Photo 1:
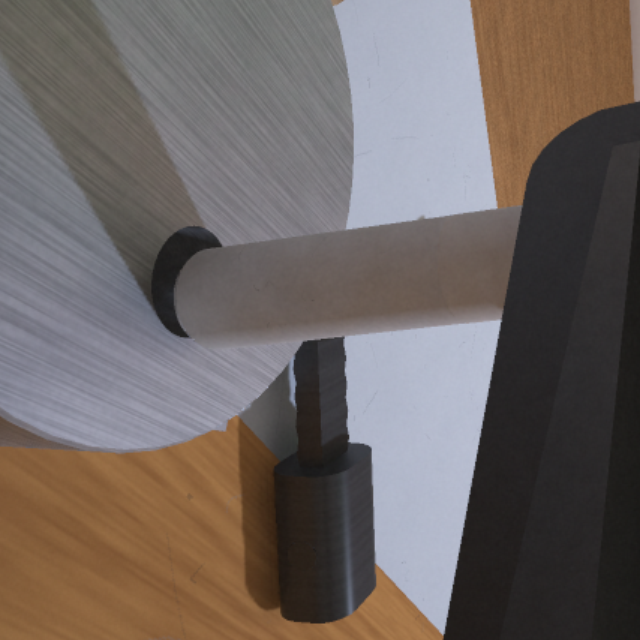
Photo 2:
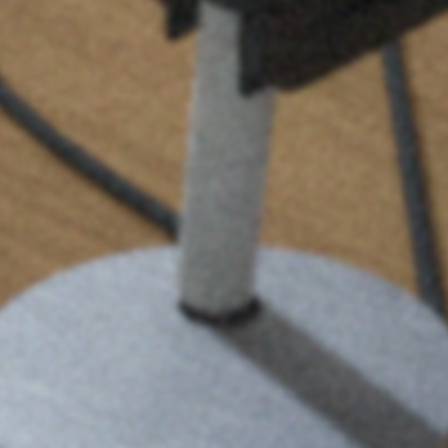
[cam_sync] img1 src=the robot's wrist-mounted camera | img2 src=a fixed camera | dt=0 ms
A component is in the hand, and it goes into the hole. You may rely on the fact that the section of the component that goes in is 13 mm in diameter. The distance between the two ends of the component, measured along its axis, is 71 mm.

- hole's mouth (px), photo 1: (193, 281)
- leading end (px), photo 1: (210, 299)
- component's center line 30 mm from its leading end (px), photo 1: (424, 273)
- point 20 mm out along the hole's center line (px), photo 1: (342, 286)
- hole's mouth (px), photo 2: (220, 305)
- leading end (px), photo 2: (214, 289)
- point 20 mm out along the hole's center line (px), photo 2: (220, 200)
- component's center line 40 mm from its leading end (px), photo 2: (234, 93)
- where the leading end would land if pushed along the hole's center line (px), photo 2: (214, 298)
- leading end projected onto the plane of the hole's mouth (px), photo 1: (198, 299)
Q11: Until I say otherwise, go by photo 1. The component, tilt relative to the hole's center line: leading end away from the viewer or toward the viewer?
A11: away
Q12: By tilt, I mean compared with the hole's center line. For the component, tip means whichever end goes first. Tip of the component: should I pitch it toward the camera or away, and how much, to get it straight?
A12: Toward, 6°
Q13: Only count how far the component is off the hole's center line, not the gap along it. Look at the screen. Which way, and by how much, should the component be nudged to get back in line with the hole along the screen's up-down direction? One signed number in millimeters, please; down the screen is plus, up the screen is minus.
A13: -2.2 mm
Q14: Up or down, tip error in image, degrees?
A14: Down 8°
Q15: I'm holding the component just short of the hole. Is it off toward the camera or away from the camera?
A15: It's off away from the camera.
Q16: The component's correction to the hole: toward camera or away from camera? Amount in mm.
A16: Toward camera, 1.2 mm.
